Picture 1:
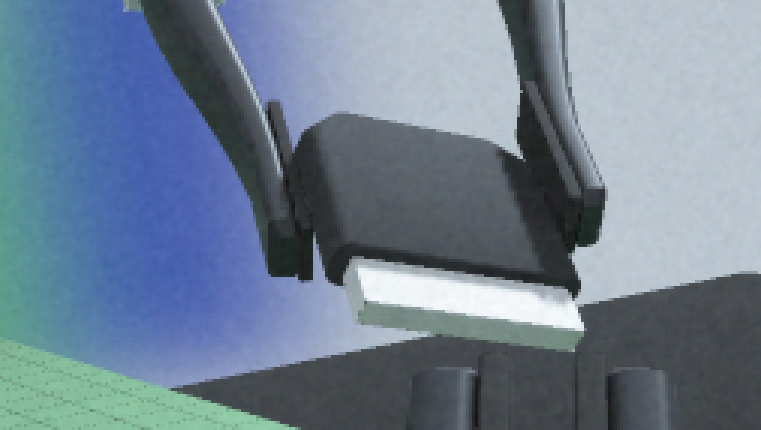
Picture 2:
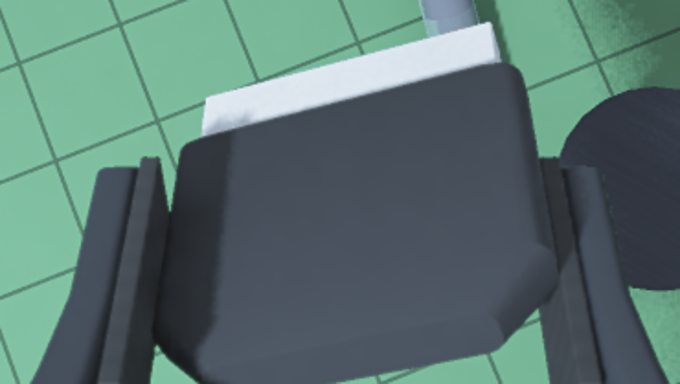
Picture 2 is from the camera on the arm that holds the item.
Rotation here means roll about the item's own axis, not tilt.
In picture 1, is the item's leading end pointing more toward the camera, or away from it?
Toward
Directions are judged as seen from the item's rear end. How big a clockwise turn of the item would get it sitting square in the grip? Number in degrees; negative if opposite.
18
